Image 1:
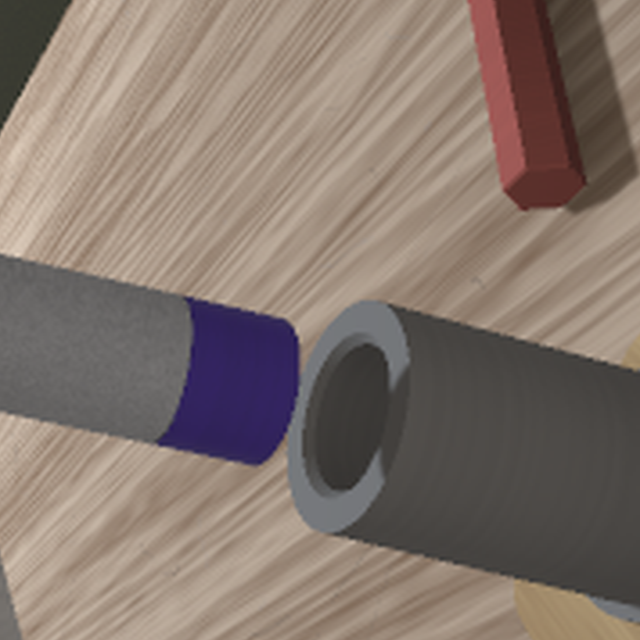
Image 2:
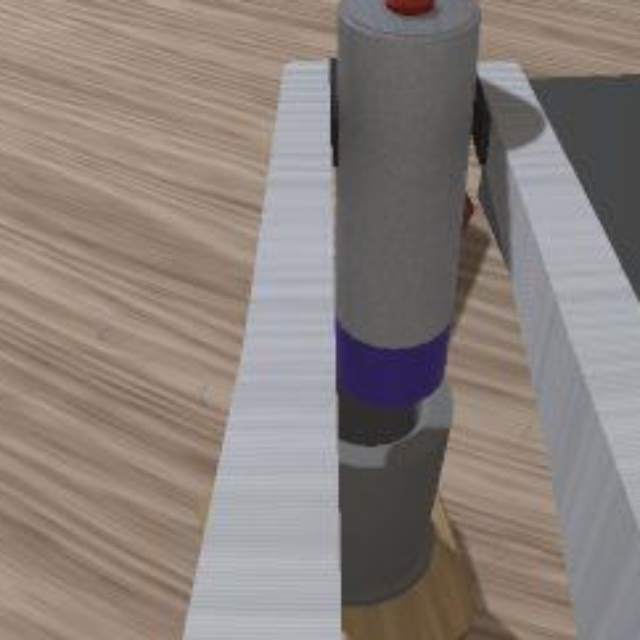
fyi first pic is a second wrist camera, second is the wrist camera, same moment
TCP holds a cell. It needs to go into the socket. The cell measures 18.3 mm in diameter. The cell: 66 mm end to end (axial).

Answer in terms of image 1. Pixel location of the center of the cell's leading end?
(269, 392)
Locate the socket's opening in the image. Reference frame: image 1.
(343, 414)
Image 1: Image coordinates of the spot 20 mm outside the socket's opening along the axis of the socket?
(195, 377)
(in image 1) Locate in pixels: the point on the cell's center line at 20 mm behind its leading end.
(112, 357)
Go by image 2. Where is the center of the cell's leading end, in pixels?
(389, 367)
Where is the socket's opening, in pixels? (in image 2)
(368, 400)
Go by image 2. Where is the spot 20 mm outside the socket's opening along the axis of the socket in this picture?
(377, 320)
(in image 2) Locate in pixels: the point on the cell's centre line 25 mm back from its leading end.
(397, 251)
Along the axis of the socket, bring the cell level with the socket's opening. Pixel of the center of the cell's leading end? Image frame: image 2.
(383, 413)
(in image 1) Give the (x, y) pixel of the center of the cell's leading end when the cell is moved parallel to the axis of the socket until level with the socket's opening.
(359, 414)
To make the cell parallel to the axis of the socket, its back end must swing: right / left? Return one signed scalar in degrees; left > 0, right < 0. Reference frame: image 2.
-2
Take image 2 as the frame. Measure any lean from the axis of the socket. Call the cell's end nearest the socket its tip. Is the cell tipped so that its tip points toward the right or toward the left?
Its tip points toward the right.
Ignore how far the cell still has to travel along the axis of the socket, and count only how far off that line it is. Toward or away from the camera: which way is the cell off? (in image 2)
Toward the camera
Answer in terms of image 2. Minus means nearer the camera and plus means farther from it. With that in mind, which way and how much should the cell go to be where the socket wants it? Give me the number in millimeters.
+2.6 mm
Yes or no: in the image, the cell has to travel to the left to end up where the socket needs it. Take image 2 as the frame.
Yes
